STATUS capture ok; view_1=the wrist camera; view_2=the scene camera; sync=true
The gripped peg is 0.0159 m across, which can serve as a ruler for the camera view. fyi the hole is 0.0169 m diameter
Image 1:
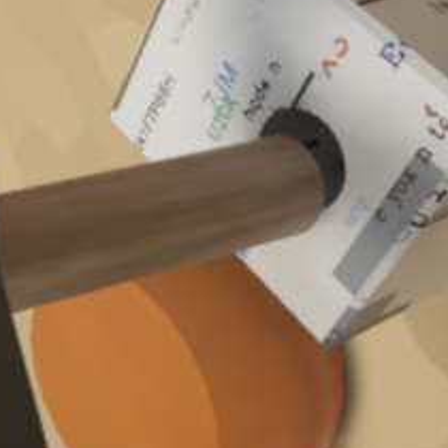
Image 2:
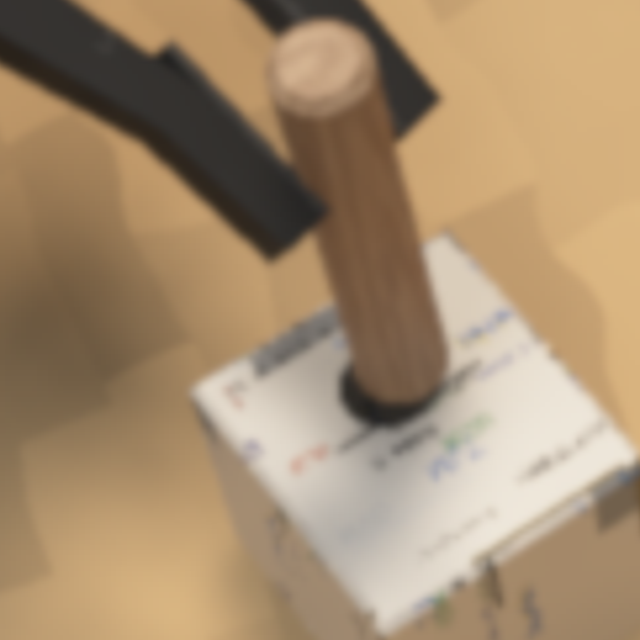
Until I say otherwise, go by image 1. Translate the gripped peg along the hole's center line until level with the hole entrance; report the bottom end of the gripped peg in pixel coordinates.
(295, 182)
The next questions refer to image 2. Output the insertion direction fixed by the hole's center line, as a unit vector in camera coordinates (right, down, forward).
[0.09, 0.55, 0.83]
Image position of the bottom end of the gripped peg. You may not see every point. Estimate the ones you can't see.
(403, 365)
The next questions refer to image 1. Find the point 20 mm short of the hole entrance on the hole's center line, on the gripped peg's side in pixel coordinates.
(211, 194)
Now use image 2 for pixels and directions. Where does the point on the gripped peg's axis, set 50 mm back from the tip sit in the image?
(361, 217)
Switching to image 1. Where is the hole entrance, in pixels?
(300, 159)
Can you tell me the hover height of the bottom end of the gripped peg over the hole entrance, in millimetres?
0.8 mm
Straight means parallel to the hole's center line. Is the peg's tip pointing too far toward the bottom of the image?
Yes
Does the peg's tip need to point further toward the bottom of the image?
No
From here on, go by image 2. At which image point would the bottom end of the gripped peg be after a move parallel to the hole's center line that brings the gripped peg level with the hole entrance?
(404, 367)
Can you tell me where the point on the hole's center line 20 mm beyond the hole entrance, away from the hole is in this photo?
(372, 318)
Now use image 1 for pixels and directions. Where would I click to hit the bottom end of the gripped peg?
(292, 183)
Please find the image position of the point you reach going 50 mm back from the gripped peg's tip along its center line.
(38, 245)
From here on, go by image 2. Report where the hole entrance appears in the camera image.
(389, 385)
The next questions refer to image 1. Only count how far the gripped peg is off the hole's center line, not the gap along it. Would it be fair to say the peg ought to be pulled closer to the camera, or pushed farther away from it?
pulled
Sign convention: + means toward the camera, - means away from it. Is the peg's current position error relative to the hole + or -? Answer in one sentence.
The error is -.
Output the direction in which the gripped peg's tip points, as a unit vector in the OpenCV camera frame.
[0.85, -0.15, 0.51]
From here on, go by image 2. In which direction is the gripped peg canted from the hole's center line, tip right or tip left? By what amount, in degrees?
Right, 1°
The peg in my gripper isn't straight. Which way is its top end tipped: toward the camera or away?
Toward the camera.
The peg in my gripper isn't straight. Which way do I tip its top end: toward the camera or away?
Away from the camera.
